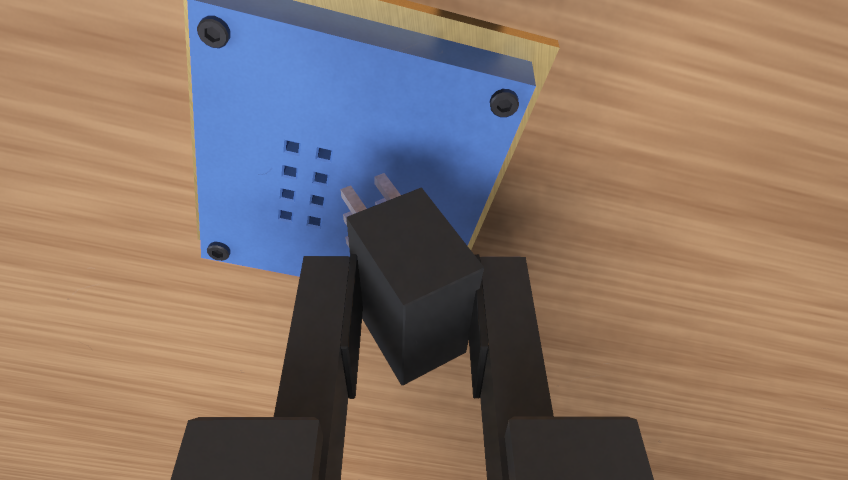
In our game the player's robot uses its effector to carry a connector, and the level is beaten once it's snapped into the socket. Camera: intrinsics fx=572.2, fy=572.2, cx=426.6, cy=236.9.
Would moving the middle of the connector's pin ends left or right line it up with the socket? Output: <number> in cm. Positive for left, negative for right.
1.64
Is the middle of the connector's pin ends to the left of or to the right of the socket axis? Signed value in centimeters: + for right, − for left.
1.64
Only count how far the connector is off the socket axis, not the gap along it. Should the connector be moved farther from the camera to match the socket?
Yes
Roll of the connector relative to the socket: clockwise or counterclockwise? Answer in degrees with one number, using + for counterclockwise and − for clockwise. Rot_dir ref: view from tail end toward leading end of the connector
13
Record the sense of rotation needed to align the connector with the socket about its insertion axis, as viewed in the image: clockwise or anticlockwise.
clockwise
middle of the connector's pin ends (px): [365, 220]
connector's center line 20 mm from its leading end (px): [407, 283]
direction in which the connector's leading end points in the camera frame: [-0.51, -0.69, 0.52]
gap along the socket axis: 1.86 cm
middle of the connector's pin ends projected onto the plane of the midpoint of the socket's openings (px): [374, 171]
